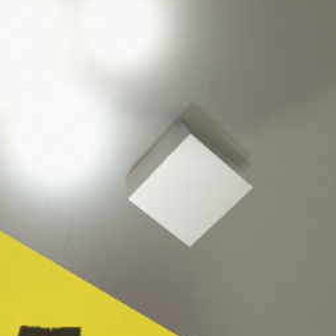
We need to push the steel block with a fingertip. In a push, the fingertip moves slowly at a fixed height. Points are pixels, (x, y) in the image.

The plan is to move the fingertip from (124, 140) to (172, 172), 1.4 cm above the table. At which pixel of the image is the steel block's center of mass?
(185, 182)

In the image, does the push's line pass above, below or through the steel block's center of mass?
Through it

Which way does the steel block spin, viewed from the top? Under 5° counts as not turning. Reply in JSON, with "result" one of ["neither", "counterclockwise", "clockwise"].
{"result": "neither"}
